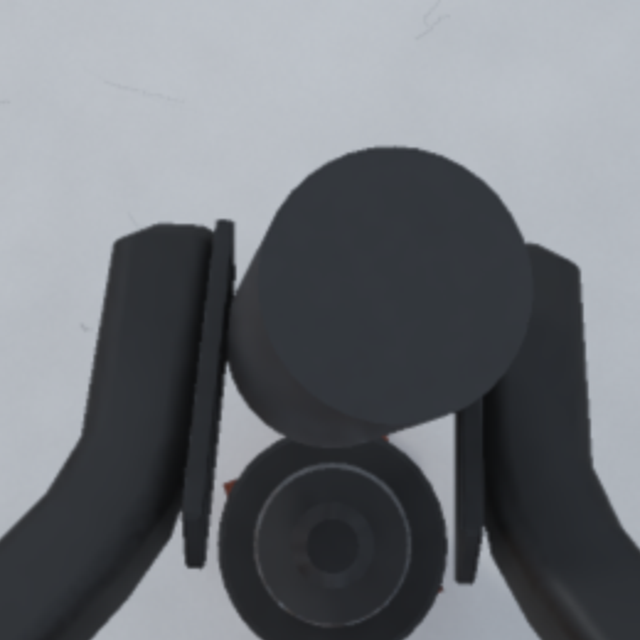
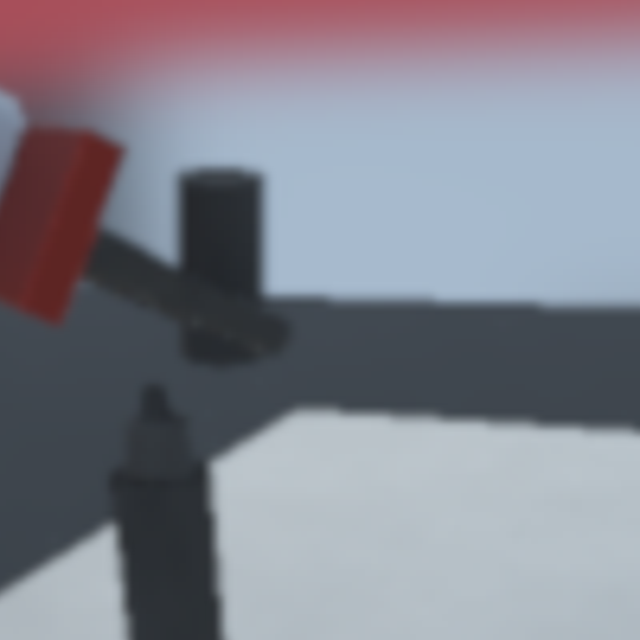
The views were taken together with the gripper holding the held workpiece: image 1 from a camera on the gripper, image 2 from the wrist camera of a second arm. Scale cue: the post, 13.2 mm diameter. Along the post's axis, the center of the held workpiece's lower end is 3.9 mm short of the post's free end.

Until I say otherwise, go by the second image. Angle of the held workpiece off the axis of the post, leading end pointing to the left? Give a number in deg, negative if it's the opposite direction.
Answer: 3
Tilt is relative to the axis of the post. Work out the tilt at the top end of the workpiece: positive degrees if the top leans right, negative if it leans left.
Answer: +3°
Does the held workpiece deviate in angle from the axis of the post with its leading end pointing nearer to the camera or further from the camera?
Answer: Further
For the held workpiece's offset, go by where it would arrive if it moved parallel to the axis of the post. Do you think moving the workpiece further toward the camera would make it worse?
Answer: No
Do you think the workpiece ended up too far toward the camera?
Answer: No
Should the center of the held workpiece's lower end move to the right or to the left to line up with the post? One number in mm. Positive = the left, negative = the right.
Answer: 13
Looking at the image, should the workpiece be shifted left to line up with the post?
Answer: Yes
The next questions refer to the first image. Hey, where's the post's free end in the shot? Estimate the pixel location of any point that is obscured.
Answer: [332, 546]
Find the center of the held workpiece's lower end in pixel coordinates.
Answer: [330, 339]
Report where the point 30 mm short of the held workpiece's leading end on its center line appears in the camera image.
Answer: [389, 288]
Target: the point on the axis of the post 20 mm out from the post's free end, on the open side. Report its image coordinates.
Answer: [332, 549]
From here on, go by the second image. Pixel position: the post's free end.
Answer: [152, 387]
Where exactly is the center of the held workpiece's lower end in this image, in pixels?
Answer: [223, 353]
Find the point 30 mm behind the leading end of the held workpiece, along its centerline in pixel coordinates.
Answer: [220, 190]
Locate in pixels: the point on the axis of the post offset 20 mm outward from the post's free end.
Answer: [142, 277]
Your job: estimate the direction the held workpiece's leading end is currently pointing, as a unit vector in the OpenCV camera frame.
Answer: [-0.02, 0.89, 0.46]
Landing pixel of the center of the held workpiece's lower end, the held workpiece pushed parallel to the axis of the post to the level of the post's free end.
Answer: [224, 374]
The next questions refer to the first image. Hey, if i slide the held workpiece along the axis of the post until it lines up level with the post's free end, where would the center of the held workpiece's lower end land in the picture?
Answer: [330, 344]
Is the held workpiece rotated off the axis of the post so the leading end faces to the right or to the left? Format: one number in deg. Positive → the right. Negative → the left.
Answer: -7
